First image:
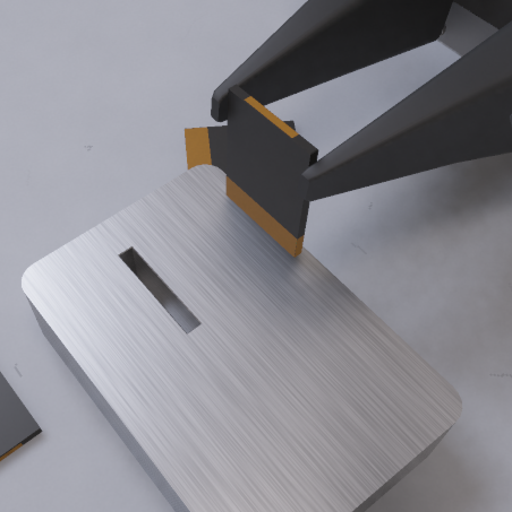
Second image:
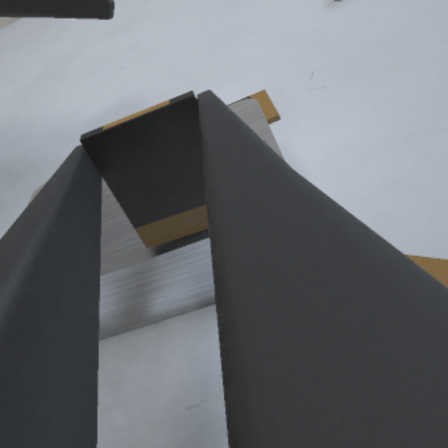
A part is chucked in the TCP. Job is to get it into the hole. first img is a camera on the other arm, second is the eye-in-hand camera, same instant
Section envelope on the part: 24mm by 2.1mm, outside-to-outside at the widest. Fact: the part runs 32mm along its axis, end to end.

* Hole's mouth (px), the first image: (158, 288)
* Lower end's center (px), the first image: (262, 223)
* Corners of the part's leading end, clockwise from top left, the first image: (225, 195), (232, 191), (301, 253), (294, 258)
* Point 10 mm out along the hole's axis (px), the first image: (155, 262)
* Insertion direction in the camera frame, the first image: [0.04, 0.53, 0.85]
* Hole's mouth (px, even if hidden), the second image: (193, 160)
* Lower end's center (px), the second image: (195, 229)
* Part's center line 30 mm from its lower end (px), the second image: (139, 123)
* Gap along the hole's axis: 0.6 mm
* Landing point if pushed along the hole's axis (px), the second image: (196, 231)
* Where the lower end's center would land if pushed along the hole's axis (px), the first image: (262, 225)

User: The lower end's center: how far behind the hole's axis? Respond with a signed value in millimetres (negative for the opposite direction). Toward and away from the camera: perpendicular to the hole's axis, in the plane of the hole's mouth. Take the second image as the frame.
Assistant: -27.9

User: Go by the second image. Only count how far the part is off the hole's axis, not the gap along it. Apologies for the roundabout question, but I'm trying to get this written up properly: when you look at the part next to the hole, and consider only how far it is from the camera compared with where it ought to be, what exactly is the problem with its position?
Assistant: It's too close to the camera

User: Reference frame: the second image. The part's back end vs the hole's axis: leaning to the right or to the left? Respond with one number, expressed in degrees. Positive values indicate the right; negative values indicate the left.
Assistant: 1

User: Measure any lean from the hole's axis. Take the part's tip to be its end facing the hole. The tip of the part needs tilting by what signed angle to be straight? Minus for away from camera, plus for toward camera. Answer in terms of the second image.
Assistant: +2°

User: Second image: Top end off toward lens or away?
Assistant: toward

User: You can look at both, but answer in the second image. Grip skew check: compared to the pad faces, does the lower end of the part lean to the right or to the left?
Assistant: Left

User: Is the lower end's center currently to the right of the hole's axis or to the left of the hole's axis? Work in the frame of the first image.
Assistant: Right

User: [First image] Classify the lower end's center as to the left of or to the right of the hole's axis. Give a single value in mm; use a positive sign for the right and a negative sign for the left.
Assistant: 23.5
